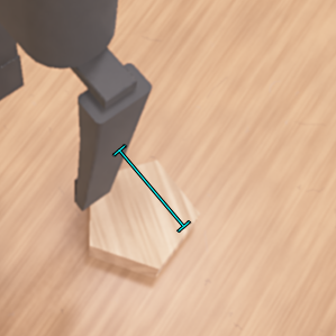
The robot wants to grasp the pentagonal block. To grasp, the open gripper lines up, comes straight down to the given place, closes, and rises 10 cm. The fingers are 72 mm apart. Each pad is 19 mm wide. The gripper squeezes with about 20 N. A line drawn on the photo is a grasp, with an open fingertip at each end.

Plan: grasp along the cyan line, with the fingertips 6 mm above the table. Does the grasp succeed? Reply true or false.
false
